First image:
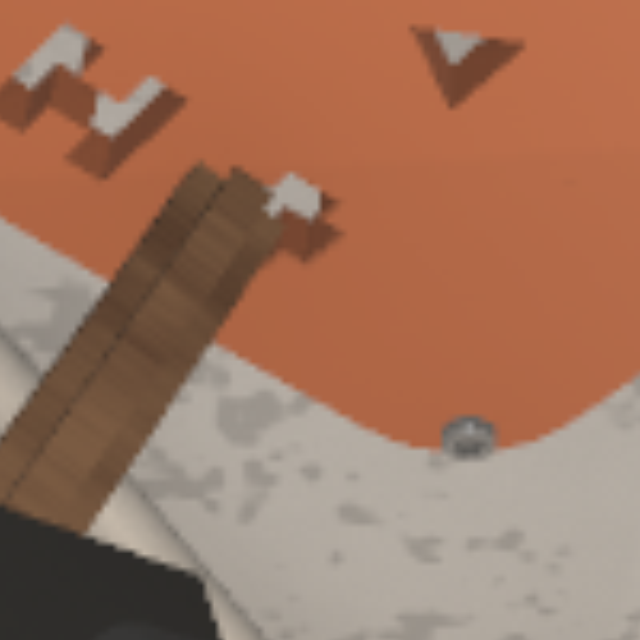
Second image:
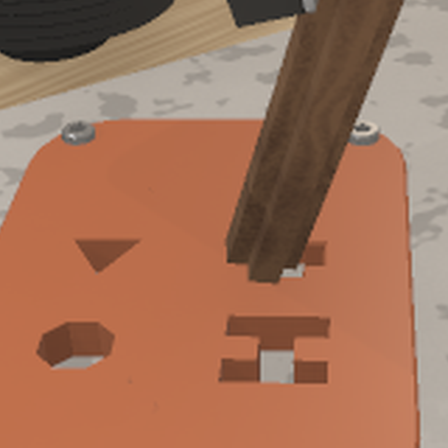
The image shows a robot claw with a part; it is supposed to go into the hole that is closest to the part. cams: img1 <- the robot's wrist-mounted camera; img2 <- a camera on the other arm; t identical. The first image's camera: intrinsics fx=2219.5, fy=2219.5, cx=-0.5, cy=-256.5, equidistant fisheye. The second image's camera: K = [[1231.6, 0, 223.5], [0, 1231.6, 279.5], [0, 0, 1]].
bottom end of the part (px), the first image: [233, 203]
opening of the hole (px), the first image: [276, 221]
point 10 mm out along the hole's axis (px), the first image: [263, 322]
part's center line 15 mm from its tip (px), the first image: [131, 354]
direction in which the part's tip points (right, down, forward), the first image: [0.51, -0.55, 0.66]
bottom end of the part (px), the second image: [261, 254]
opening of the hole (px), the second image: [284, 252]
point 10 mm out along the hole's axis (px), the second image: [282, 176]
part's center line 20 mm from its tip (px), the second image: [307, 124]
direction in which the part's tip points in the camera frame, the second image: [-0.20, 0.61, 0.77]
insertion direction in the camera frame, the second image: [0.05, 0.81, 0.58]
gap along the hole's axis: 0.0033 m
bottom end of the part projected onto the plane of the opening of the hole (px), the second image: [262, 279]
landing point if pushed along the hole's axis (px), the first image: [237, 171]
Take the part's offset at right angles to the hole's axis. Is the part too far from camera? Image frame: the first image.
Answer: No
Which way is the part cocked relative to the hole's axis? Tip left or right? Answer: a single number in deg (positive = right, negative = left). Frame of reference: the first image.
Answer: 20.7
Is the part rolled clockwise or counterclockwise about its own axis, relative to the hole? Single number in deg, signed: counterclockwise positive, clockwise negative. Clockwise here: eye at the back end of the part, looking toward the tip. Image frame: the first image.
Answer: 9.0
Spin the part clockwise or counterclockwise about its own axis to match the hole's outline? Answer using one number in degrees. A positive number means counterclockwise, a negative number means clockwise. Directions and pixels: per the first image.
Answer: -9.0
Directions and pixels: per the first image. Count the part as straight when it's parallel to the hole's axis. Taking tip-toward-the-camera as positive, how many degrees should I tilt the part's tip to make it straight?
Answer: -5.9 degrees
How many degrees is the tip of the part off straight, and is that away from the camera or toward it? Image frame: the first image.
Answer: 5.9°, toward the camera
